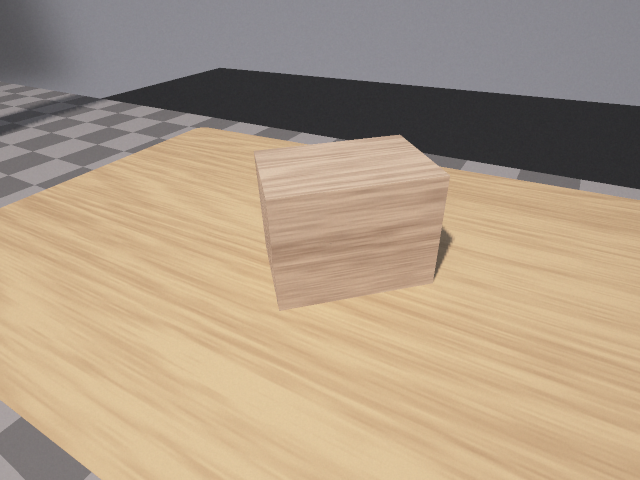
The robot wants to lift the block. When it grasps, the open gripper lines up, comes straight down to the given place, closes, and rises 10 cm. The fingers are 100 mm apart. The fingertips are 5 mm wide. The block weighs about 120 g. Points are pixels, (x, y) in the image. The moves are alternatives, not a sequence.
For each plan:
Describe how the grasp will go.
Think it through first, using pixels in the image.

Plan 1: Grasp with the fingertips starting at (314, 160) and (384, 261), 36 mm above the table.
Way in: clear.
The fingers overlap it by 19 mm from their tips.
Width at the pads: 50 mm
Once gripped, the pads press on it head-on.
Weight: about 120 g
Center of mass: (343, 217), 0 mm horizontally from the middle of where it's gripped
The pads can hold that.
Answer: It's held firmly, and lifts cleanly.

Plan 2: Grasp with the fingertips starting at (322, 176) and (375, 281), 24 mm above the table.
Way in: clear.
The fingers overlap it by 31 mm from their tips.
Width at the pads: 50 mm
Once gripped, the pads press on it head-on.
Weight: about 120 g
Center of mass: (343, 217), 2 mm horizontally from the middle of where it's gripped
The pads can hold that.
Answer: It's held firmly, and lifts cleanly.
